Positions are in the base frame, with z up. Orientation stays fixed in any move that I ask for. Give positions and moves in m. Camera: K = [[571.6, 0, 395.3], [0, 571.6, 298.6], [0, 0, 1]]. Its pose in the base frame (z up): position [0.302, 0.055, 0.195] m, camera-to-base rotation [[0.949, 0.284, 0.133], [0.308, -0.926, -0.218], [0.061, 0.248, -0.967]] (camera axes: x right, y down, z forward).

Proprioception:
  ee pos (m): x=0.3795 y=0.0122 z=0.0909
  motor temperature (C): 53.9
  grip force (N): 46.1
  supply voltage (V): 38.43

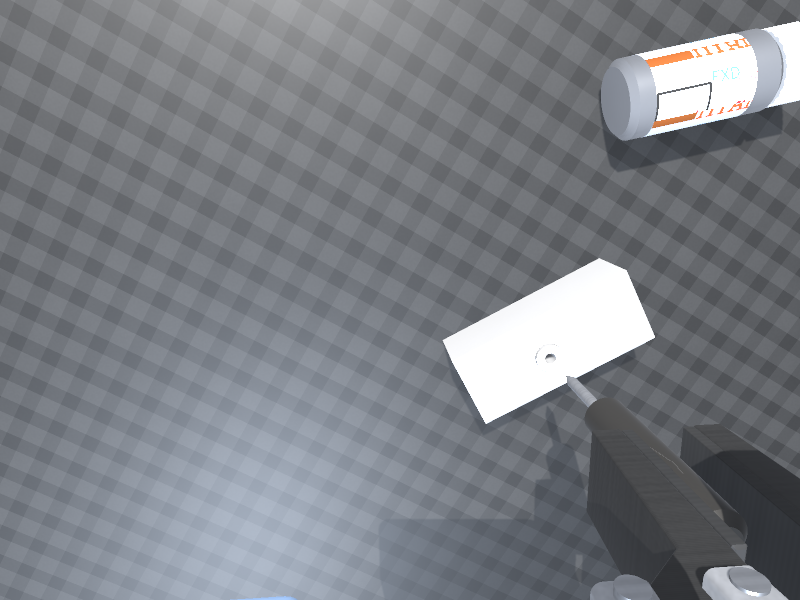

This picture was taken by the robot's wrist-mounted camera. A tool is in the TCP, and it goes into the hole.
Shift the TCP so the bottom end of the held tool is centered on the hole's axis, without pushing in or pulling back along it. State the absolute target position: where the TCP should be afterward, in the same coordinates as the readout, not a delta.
x=0.3795 y=0.0122 z=0.0909

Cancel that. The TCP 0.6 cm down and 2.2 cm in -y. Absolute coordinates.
x=0.3795 y=-0.0098 z=0.0849
